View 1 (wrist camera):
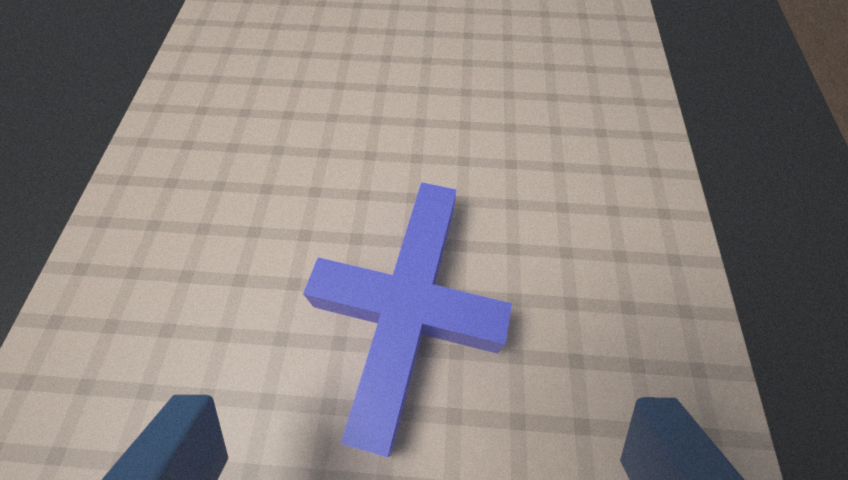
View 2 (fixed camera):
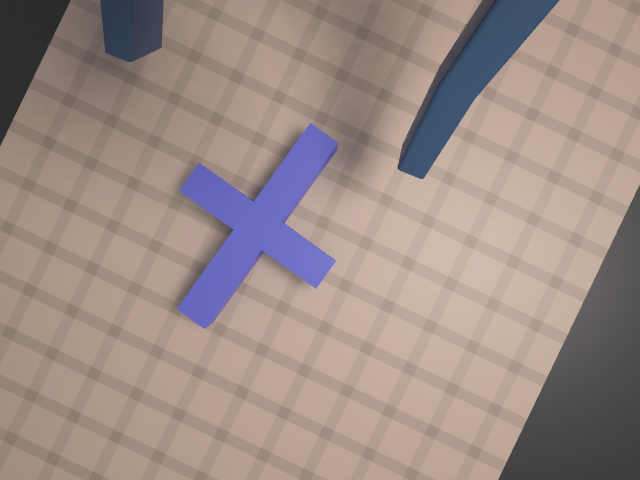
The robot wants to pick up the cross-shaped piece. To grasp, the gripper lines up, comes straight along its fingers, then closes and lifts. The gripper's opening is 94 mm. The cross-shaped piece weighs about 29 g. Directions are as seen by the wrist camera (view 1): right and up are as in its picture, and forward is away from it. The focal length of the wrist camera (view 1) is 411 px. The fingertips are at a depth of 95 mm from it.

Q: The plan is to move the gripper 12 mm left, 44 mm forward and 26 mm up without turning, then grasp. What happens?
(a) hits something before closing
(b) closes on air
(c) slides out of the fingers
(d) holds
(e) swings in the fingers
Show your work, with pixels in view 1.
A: Open fingertips: (250, 294) and (528, 295)
Their height above the table: 16 mm
Way in: clear.
The fingers overlap it by 11 mm from their tips.
Width at the pads: 60 mm
Once gripped, the pads press on it about 15° from head-on.
Weight: about 29 g
Center of mass: (407, 305)
The pads can hold that.
Answer: d

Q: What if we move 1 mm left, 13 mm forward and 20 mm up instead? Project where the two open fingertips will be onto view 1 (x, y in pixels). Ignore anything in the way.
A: (241, 329) and (597, 331)

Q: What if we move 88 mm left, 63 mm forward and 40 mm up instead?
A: (74, 249) and (318, 250)

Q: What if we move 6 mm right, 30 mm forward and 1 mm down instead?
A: (289, 388) and (597, 390)

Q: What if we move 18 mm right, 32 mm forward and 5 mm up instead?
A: (329, 367) and (634, 369)
